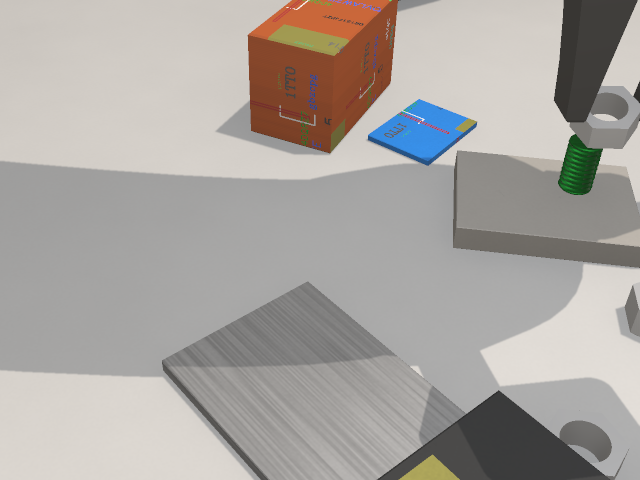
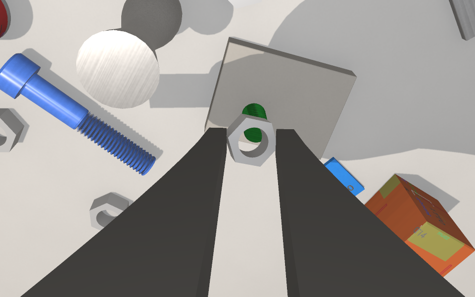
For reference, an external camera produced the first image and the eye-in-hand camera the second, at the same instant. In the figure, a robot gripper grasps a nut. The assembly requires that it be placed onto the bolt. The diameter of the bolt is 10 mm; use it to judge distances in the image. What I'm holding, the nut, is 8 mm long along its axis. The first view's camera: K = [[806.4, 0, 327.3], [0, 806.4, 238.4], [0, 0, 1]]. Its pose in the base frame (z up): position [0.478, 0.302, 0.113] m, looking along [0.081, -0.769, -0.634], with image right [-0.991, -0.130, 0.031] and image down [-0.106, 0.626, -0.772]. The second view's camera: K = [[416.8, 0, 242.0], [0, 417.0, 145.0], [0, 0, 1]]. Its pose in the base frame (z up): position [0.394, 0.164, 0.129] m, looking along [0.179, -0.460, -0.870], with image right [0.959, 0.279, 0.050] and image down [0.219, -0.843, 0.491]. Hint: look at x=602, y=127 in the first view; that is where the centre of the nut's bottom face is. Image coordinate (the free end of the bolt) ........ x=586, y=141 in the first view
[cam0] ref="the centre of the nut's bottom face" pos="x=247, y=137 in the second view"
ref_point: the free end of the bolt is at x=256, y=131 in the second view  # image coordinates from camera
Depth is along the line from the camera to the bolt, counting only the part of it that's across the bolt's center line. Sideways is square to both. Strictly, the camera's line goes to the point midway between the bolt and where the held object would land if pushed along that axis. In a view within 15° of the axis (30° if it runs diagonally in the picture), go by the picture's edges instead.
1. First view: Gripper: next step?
Swing the nut's rear end 18° to the far side, pivoting on its leading end. Shift the nut 3.2 mm left and 1.7 mm to the near side. Then slide it straight on.
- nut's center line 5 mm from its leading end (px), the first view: x=605, y=115
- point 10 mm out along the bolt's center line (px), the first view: x=595, y=110
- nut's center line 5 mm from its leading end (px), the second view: x=251, y=140
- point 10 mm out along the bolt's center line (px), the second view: x=258, y=144
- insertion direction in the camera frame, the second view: [-0.05, -0.49, 0.87]
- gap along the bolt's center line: 4.4 mm
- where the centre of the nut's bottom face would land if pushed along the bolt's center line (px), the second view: x=247, y=131
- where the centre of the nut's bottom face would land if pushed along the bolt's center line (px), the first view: x=598, y=141
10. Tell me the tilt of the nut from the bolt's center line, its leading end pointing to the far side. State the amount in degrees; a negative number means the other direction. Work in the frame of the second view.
13
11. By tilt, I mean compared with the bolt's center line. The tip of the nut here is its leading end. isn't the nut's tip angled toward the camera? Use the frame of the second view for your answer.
no
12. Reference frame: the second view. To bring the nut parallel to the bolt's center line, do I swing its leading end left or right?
right
